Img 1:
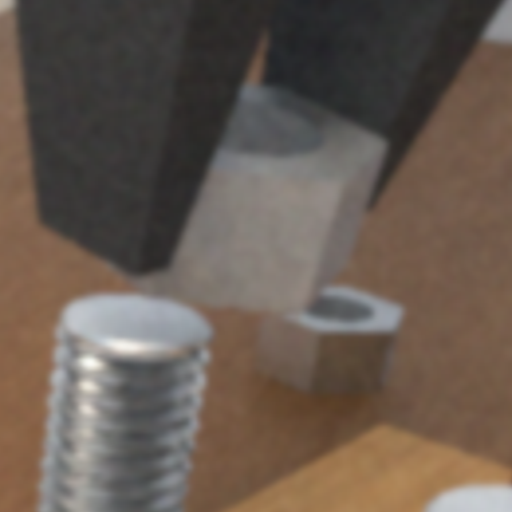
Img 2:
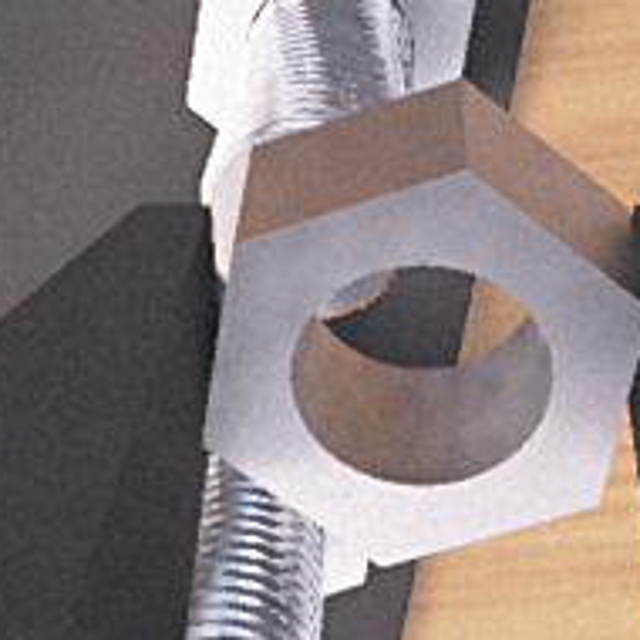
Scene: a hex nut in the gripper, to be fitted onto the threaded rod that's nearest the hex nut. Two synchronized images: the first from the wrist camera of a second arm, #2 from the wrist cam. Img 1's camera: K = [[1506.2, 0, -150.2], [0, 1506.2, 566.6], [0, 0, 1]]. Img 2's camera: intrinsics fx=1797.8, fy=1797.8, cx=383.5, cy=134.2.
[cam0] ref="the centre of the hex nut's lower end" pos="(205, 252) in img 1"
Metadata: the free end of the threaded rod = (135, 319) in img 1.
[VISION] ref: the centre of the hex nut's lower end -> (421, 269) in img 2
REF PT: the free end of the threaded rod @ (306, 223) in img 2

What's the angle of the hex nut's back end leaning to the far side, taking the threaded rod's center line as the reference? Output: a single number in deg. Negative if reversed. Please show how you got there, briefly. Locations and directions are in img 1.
If it were straight, the hex nut would be seen about 73° from end-on
It's seen about 68° from end-on
Its back end leans 73 - 68 = 5° to the near side, so its leading end points to the far side
Final answer: -5
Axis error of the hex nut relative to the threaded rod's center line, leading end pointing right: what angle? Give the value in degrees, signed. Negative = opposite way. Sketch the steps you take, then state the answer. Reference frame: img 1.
Leading end at (205, 252)
10 mm back along its center line: (225, 178)
If it were straight, that would be at (217, 175)
The difference has a component of 8.1 px right
At about 8.14 px/mm, that's 8.1 / 8.14 = 1.0 mm
Its back end leans asin(1.0 / 10) = 6° that way, so its leading end points left
Final answer: -6
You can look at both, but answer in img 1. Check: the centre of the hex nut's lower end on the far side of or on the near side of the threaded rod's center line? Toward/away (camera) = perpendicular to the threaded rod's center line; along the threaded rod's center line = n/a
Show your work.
Img 1: leading end at (205, 252), threaded rod at (135, 319)
Img 2: leading end at (421, 269), threaded rod at (306, 223)
Let g be the gap along the axis, d the offset away from img 1's camera, and s the offset to the right in img 1
s ≈ 7.5 mm
In img 1 it looks 9.4 mm out along the axis: 0.94 g + 0.34 d - 0.01 s = 9.4
In img 2 it looks 2.6 mm out along the axis: 0.35 g - 0.68 d + 0.64 s = 2.6
Solving: g = 7.5 mm, d = 7.1 mm
Final answer: far side
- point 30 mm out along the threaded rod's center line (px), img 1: (168, 79)
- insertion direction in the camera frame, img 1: [-0.03, 0.87, 0.50]
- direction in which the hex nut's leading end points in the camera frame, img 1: [-0.11, 0.80, 0.59]
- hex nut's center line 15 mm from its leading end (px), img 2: (421, 365)
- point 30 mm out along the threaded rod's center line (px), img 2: (287, 366)
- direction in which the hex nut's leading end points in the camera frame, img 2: [0.02, -0.43, 0.90]
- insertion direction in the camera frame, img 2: [0.01, -0.31, 0.95]
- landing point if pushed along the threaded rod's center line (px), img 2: (420, 238)
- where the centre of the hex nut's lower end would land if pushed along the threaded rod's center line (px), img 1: (196, 307)
